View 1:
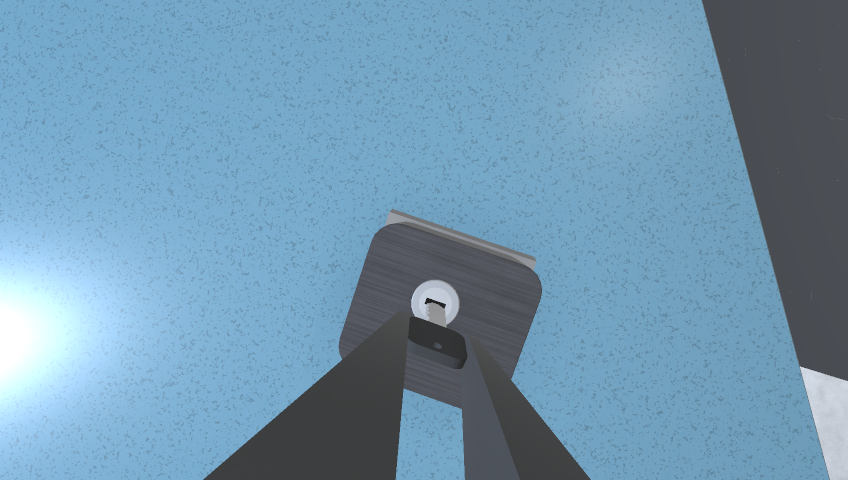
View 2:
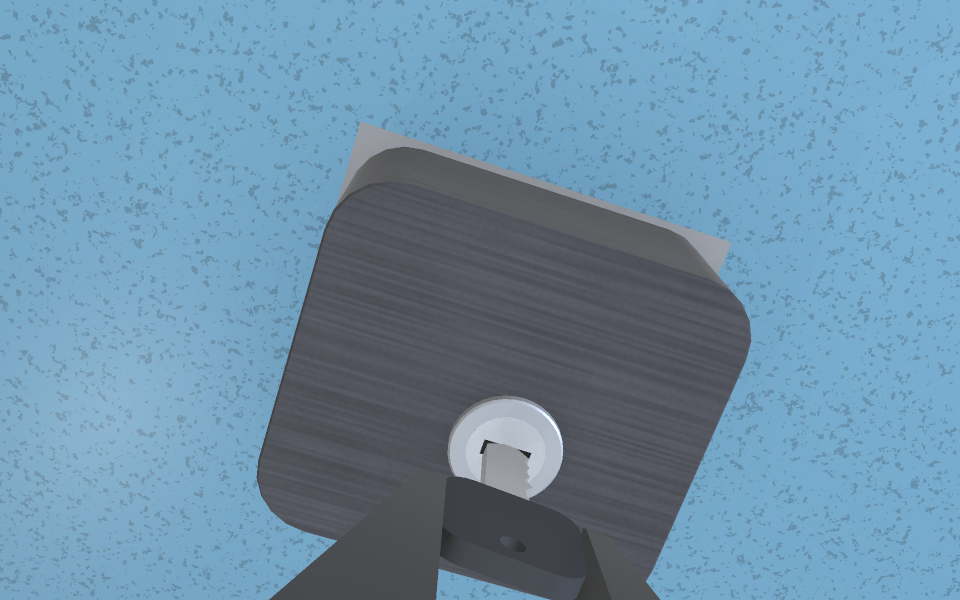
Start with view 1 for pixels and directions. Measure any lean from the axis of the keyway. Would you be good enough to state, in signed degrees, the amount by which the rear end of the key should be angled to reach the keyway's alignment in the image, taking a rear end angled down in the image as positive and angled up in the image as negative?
-7°

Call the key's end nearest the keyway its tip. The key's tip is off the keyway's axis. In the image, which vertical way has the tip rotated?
Up

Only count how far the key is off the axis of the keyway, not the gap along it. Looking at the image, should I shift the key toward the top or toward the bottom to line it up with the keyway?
Shift it toward the top of the image.

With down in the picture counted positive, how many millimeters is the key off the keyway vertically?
0.7 mm

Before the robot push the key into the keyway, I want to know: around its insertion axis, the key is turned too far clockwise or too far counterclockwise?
Too far clockwise

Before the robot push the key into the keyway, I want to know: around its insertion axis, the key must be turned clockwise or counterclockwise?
Counterclockwise

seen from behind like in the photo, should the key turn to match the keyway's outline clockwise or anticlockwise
anticlockwise

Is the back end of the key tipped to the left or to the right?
right
